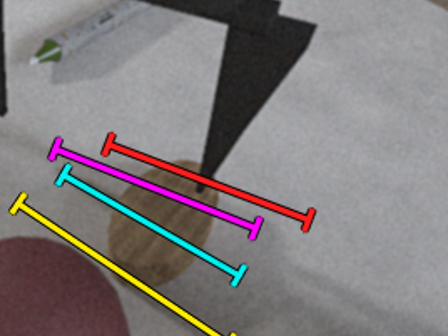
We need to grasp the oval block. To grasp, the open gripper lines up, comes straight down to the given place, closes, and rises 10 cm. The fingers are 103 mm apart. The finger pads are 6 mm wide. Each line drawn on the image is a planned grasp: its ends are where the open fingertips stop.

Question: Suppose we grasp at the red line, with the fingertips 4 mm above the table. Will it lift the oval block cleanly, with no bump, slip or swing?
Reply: No.
